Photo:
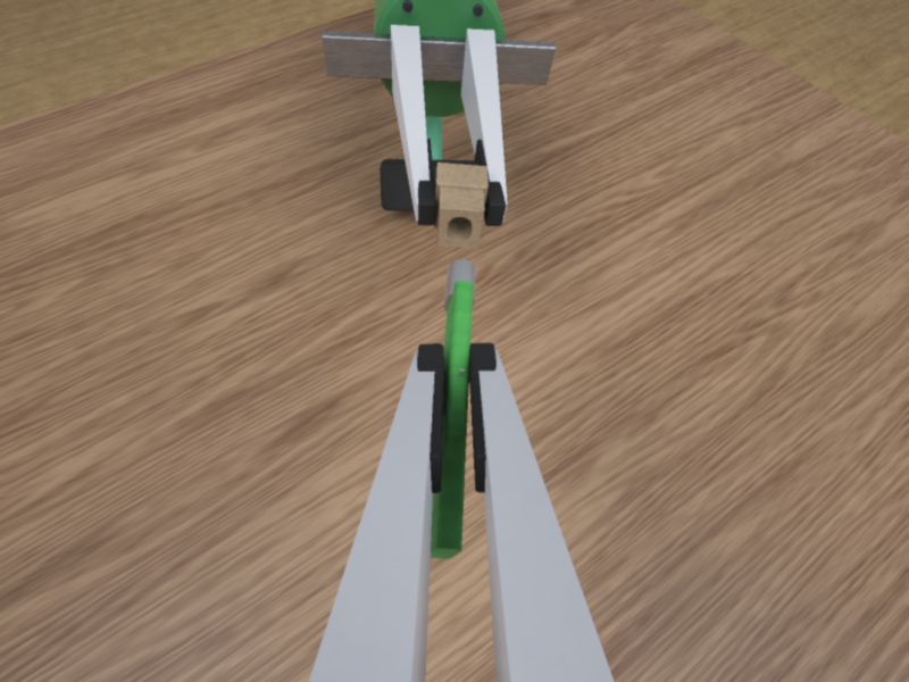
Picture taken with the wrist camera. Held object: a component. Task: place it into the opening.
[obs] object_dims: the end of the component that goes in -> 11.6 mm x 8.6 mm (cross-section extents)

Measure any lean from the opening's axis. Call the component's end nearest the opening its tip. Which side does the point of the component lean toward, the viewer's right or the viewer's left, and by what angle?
The viewer's right, 3°
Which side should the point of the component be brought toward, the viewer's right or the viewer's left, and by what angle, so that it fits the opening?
The viewer's left, 3°
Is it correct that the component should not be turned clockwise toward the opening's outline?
Yes
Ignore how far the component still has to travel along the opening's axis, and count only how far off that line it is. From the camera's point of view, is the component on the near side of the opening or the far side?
The near side.
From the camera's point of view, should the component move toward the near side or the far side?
Toward the far side.
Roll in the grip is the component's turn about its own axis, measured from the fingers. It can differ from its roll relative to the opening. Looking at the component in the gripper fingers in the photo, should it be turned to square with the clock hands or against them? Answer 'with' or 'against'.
against
